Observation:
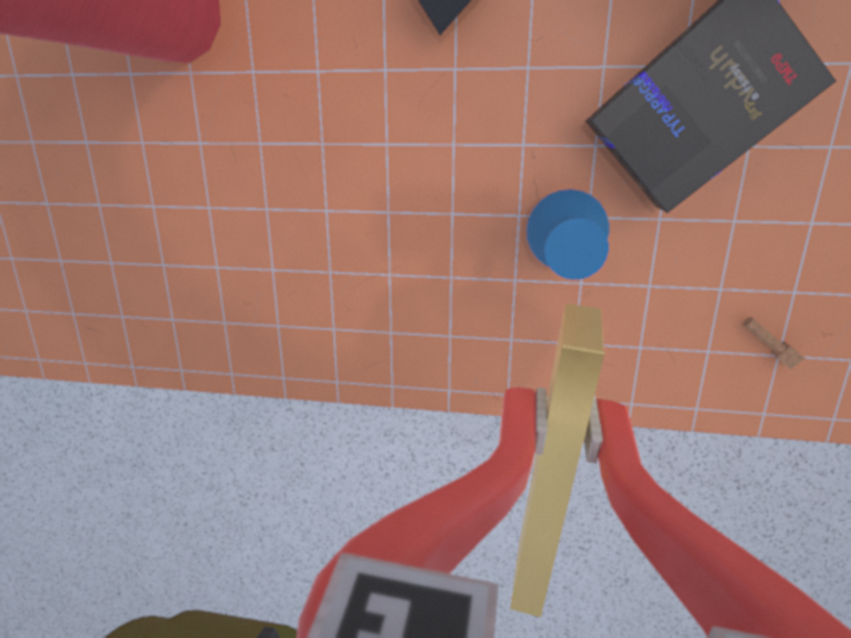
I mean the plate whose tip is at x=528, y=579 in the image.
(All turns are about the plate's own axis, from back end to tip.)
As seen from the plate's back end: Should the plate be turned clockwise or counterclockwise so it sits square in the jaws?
Counterclockwise

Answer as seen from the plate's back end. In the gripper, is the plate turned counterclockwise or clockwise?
Clockwise

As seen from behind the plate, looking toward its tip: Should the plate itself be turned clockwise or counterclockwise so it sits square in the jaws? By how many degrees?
Counterclockwise, 4.1°
